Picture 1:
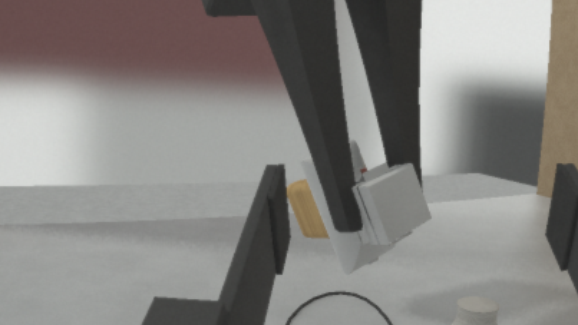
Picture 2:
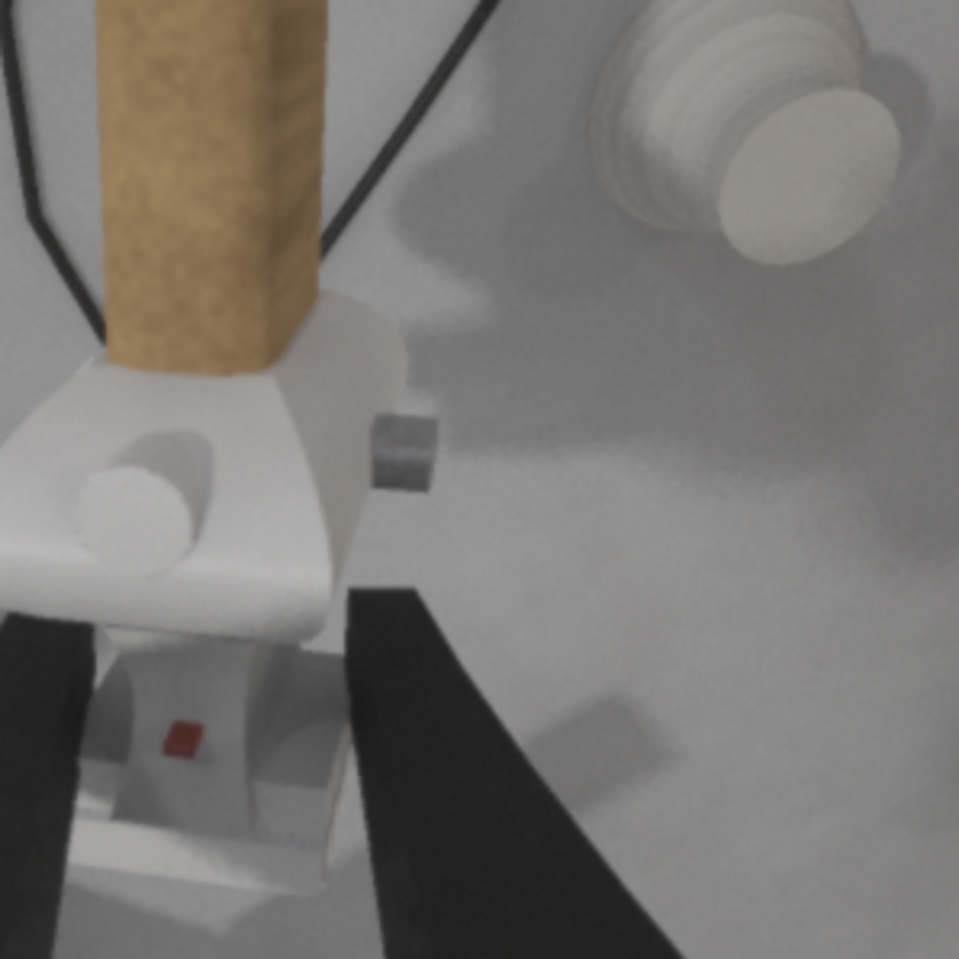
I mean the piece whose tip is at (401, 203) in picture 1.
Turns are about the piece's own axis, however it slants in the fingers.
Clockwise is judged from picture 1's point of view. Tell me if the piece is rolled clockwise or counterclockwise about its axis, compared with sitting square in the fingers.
Counterclockwise
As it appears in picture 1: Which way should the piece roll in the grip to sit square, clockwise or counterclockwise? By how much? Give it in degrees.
Clockwise, 12 degrees
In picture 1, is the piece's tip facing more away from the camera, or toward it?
Toward
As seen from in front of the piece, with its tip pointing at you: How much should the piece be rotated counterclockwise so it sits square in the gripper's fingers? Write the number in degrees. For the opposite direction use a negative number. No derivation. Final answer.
-12
